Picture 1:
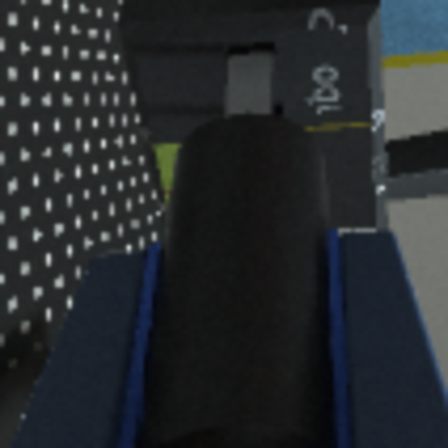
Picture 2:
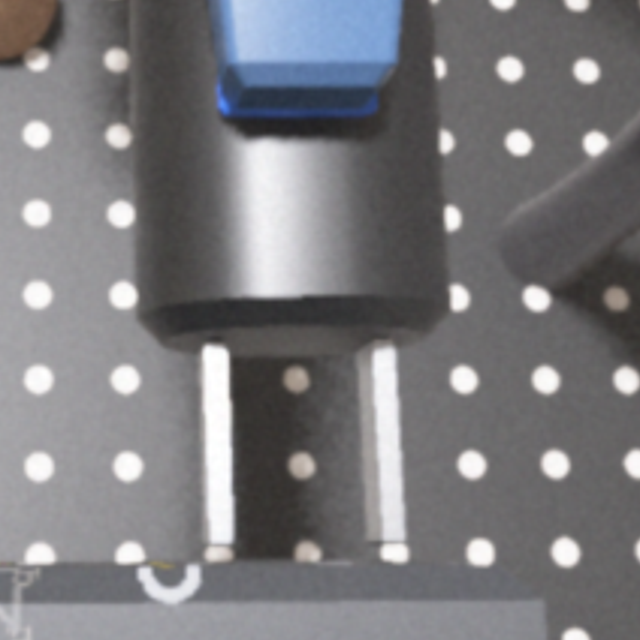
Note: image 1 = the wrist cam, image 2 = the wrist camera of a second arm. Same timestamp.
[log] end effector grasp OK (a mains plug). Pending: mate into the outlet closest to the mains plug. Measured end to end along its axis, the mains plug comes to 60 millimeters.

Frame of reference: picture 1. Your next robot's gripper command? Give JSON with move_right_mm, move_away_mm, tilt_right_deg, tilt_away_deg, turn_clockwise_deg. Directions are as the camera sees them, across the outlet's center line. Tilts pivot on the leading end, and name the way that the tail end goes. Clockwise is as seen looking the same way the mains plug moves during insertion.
{"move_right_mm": -0.2, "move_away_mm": 0.1, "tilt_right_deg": 0, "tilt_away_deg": 0, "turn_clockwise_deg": 0}
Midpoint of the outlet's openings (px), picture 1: (254, 81)
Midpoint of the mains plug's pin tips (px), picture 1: (255, 86)
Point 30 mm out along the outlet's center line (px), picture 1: (248, 246)
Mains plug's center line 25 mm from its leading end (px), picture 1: (250, 222)
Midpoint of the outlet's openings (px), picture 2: (301, 562)
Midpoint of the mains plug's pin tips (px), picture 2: (301, 546)
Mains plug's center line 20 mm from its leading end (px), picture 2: (290, 287)
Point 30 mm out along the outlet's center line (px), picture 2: (286, 179)
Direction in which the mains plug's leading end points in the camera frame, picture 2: [0.01, 0.98, -0.22]
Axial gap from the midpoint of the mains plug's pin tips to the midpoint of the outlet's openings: 0.001 m
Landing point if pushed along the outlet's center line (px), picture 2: (302, 562)
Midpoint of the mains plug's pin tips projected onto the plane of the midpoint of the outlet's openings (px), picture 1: (255, 81)
